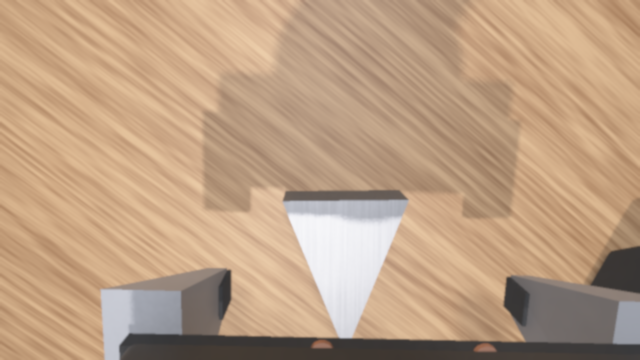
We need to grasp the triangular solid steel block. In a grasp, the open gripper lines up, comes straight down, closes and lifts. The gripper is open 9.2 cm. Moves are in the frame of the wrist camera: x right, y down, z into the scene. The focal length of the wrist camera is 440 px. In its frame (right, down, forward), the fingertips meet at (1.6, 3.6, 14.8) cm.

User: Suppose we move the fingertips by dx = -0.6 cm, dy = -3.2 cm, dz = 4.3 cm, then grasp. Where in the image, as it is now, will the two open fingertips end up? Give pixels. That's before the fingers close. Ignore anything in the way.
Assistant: (238, 187) and (449, 193)

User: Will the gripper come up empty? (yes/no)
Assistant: no
